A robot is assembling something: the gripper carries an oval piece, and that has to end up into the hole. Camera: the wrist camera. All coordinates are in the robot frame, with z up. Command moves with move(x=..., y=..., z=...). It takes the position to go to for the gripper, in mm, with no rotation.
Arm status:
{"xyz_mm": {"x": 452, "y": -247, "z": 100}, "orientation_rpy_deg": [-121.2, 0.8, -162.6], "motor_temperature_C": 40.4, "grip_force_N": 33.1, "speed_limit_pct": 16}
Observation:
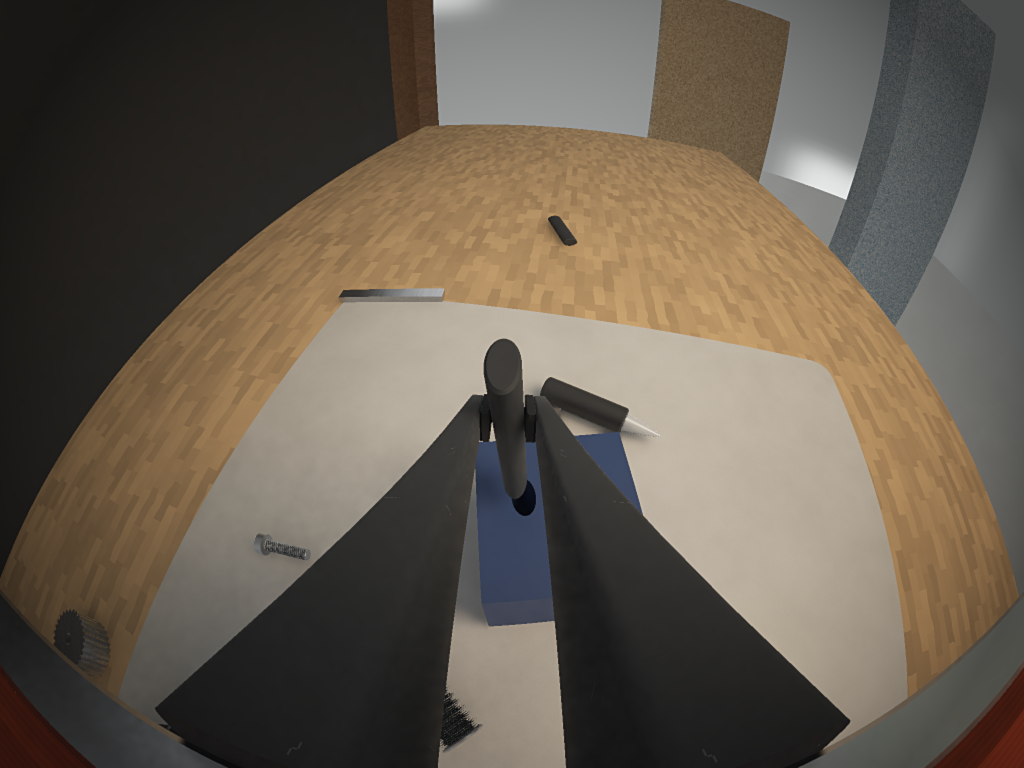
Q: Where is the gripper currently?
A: {"x": 452, "y": -247, "z": 100}

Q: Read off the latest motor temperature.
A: 40.4 C
